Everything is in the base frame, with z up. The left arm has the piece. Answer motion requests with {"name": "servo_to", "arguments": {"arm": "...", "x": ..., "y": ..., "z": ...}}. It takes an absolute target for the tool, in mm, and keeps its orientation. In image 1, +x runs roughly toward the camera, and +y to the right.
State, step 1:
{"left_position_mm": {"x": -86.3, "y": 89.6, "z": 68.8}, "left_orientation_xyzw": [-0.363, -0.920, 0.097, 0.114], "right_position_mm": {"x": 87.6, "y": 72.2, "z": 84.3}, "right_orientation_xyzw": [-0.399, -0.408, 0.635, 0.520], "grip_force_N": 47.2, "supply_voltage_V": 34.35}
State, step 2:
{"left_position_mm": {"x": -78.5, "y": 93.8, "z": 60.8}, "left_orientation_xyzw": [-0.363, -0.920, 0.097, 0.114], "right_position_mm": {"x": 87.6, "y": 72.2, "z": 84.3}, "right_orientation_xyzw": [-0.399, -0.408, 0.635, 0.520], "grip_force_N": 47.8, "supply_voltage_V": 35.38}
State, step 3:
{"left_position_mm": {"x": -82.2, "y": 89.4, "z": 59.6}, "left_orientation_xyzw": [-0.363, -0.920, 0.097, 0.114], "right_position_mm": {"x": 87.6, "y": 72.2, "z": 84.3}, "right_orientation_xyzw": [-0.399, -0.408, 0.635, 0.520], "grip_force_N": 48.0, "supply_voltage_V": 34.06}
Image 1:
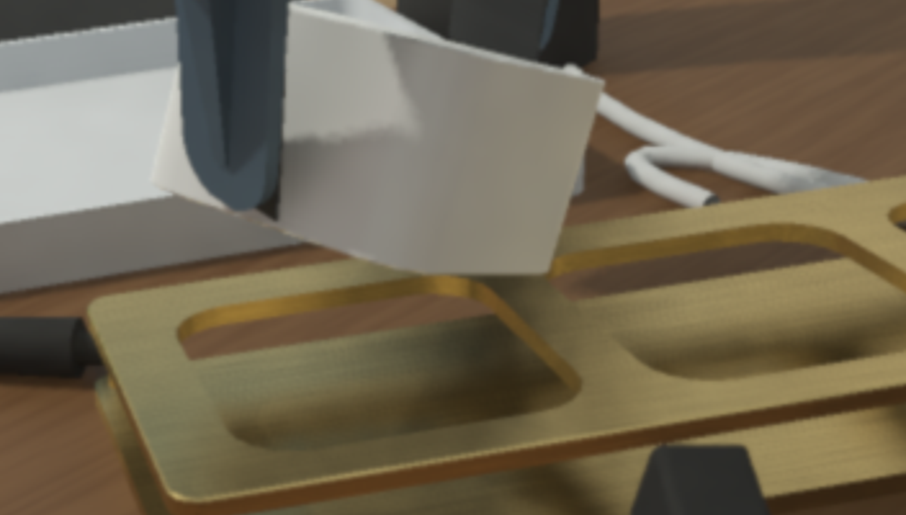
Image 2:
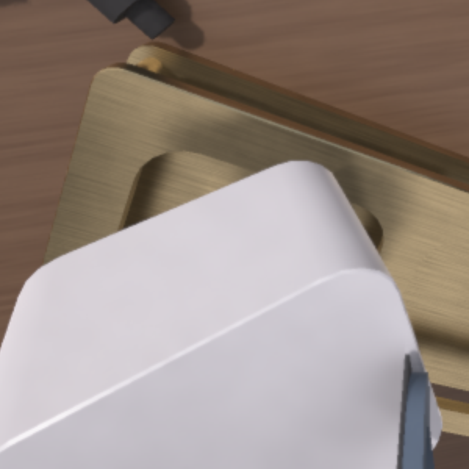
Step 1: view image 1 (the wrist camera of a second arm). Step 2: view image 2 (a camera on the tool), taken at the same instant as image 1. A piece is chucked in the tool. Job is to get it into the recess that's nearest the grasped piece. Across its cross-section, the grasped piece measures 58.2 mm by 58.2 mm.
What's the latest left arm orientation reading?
[-0.363, -0.920, 0.097, 0.114]

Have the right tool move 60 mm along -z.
{"name": "servo_to", "arguments": {"arm": "right", "x": 87.6, "y": 72.2, "z": 24.3}}

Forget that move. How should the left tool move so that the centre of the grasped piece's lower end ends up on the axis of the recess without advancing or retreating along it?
{"name": "servo_to", "arguments": {"arm": "left", "x": -72.2, "y": 92.2, "z": 59.6}}

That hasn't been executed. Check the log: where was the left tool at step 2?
{"x": -78.5, "y": 93.8, "z": 60.8}
